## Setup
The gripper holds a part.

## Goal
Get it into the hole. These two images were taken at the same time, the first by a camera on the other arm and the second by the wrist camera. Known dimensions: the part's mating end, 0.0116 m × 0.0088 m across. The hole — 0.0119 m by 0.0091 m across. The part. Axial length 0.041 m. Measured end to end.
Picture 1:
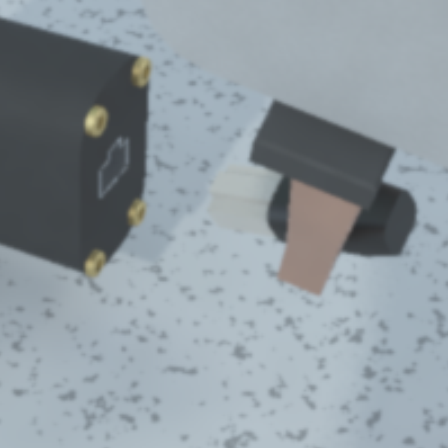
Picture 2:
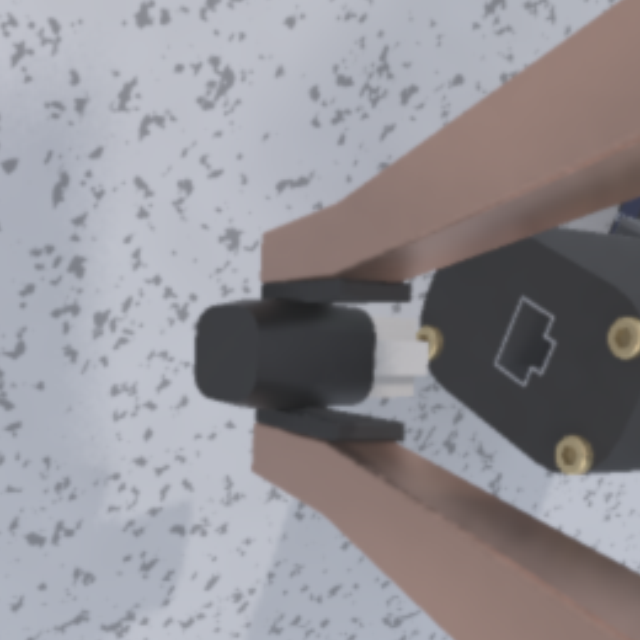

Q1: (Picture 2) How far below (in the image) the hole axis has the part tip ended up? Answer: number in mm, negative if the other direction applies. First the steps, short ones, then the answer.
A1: Leading end at (397, 356), hole at (523, 341)
Gap along the axis ≈ 23.3 mm
Pushed straight in, it lands at (503, 360)
Its miss has a component of 19.4 px toward the bottom of the picture
Scale that way ≈ 6.14 px/mm
Offset = 19.4 / 6.14 = 3.2 mm
So: 3.2

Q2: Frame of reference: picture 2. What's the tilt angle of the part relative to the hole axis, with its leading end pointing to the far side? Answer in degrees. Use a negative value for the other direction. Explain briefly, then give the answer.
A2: If it were straight, the part would be seen about 49° from end-on
It's seen about 31° from end-on
Its rear end leans 49 - 31 = 18° to the near side, so its leading end points to the far side
So: 18

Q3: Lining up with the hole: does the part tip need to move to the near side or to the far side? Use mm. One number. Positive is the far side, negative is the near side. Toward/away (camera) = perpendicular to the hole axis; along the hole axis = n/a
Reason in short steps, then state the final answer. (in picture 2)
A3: Picture 2: leading end at (397, 356), hole at (523, 341)
Picture 1: leading end at (223, 195), hole at (114, 167)
Let g be the gap along the axis, d the offset away from picture 2's camera, and s the offset downward in picture 2
s ≈ 3.2 mm
In picture 2 it looks 18.6 mm out along the axis: 0.67 g + 0.74 d - 0.01 s = 18.6
In picture 1 it looks 23.5 mm out along the axis: 0.93 g + 0.33 d + 0.15 s = 23.5
Solving: g = 23.3 mm, d = 4.1 mm
So: -4.1

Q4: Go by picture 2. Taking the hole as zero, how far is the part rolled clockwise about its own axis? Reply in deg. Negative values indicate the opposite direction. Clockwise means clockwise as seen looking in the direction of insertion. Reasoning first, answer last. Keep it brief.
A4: Across its leading end, its midline runs from (395, 394) to (398, 318)
Matched to the hole, that would run from (381, 389) to (413, 323)
So it's rolled about 26° counterclockwise
So: -26
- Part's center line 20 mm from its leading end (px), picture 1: (307, 208)
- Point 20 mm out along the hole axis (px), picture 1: (200, 194)
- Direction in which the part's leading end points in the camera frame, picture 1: [-0.74, -0.21, 0.63]
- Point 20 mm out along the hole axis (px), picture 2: (432, 337)
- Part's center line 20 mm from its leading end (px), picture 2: (321, 355)
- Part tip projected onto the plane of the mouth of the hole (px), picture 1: (124, 164)

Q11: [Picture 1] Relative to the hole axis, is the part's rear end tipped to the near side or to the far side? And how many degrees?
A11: 16° to the near side

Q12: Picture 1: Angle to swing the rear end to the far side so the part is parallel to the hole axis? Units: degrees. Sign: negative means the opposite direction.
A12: 16
